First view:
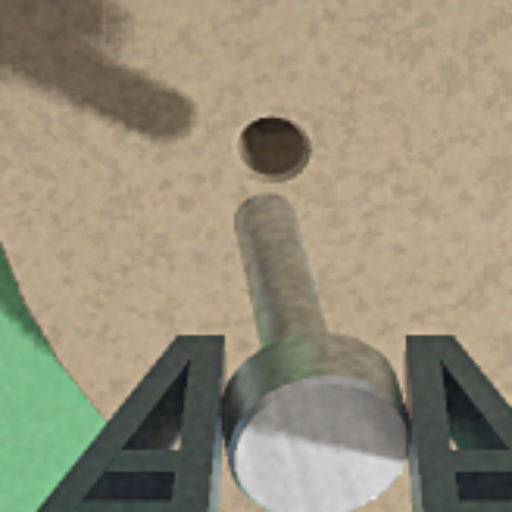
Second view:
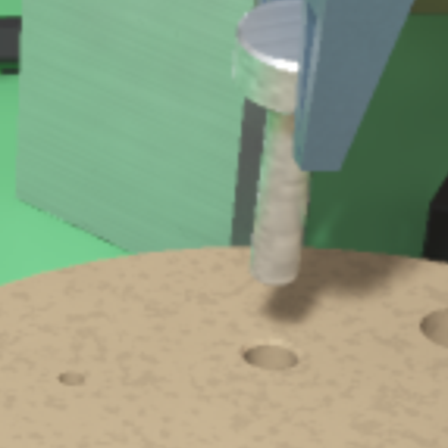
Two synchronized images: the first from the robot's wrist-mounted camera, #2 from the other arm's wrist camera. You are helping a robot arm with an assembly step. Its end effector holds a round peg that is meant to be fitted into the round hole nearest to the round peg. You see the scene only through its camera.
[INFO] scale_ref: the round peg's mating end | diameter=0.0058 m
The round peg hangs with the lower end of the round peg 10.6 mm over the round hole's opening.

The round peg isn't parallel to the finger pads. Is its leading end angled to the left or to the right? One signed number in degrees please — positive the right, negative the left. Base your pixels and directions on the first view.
-9
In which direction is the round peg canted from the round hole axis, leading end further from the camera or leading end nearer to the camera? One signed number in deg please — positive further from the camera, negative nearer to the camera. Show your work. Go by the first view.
If it were straight, the round peg would be seen about 32° from end-on
It's seen about 34° from end-on
Its tail end leans 34 - 32 = 2° further from the camera, so its leading end points nearer to the camera
Final answer: -2
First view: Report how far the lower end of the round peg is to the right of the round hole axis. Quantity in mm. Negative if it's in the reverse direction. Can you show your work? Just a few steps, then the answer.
Leading end at (264,215), round hole at (271,149)
Gap along the axis ≈ 10.6 mm
Pushed straight in, it lands at (266,156)
Its miss has a component of 4.7 px to the left
Scale that way ≈ 10.5 px/mm
Offset = 4.7 / 10.5 = 0.4 mm
Final answer: -0.4
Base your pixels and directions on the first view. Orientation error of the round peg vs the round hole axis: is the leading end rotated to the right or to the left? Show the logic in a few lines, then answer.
Leading end at (264,215)
30 mm back along its center line: (314,423)
If it were straight, that would be at (256,419)
The difference has a component of 58.2 px to the right
At about 12.75 px/mm, that's 58.2 / 12.75 = 4.6 mm
Its tail end leans asin(4.6 / 30) = 9° that way, so its leading end points to the left
Final answer: left
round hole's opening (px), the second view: (271,353)
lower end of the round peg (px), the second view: (272,275)
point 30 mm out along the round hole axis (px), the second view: (296,127)
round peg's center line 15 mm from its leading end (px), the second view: (286,171)
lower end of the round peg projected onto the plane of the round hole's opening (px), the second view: (264,352)
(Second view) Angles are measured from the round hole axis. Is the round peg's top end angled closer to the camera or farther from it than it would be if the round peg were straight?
It's angled closer to the camera.
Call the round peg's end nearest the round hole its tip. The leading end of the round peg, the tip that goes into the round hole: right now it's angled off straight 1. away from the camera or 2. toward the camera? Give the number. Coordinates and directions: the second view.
1
